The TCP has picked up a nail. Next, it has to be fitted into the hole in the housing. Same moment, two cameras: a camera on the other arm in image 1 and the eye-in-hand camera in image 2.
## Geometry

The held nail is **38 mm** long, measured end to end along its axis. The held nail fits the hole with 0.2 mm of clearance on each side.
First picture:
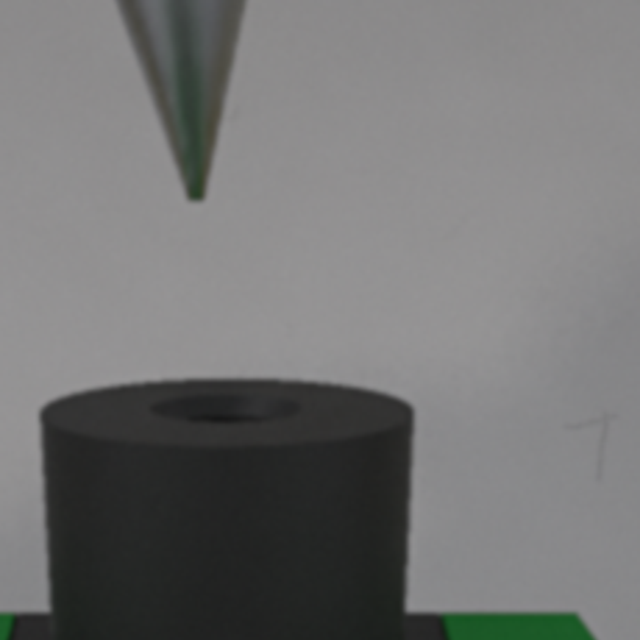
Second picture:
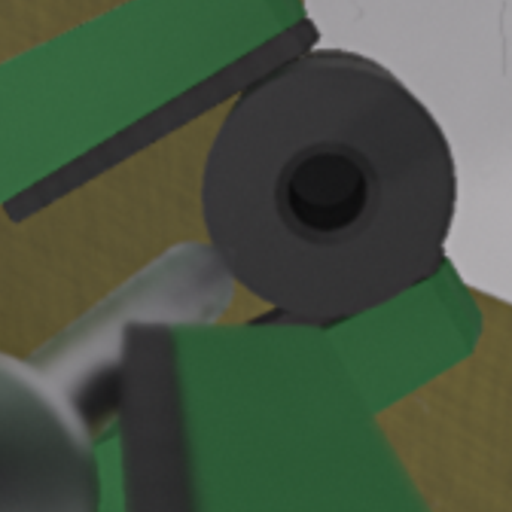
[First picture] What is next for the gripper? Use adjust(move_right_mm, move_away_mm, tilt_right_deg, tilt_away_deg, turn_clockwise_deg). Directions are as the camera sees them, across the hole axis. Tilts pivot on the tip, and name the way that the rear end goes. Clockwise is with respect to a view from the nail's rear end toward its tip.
adjust(1.2, 6.5, 3, 13, 0)
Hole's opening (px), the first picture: [226, 407]
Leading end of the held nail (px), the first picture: [196, 199]
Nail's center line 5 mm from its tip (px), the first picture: [186, 59]
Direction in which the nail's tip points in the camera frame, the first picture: [0.06, 0.83, 0.56]
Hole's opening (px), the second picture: [327, 194]
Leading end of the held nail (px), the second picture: [228, 252]
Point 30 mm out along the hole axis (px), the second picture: [337, 280]
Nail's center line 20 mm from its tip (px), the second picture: [118, 348]
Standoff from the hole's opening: 9.2 mm
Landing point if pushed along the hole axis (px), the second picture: [234, 229]
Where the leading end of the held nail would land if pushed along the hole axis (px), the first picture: [199, 436]
